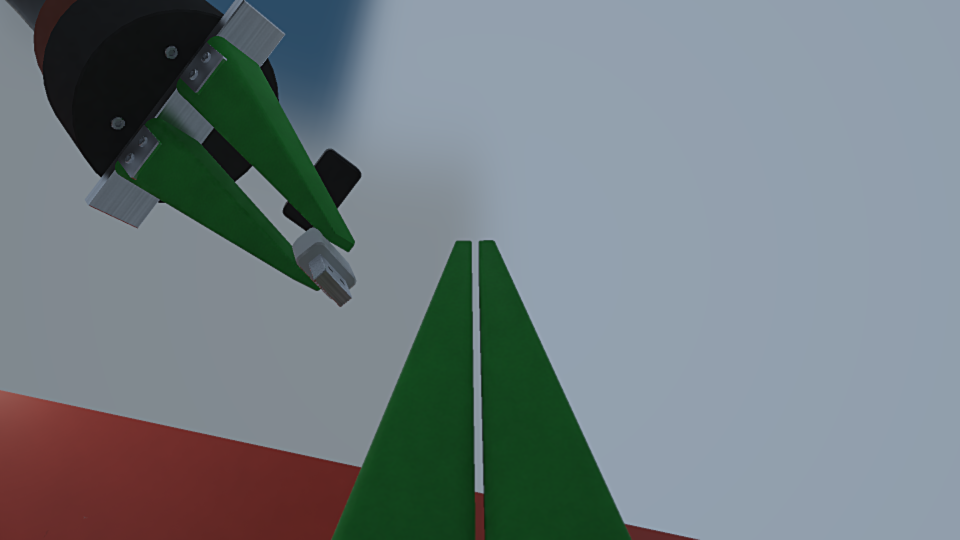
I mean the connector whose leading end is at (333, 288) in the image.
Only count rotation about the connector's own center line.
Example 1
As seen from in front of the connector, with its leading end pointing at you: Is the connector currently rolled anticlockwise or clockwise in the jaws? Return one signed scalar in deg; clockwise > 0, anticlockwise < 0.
13.0
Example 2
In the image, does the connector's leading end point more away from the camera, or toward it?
Toward
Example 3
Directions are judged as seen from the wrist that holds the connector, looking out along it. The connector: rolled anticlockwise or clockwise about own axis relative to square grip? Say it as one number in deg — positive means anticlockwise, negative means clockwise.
13.0
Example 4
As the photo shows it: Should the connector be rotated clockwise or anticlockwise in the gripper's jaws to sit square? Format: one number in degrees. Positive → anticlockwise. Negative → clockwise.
13.0
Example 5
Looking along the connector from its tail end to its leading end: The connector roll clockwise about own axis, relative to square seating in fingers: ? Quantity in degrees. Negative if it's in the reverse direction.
-13.0
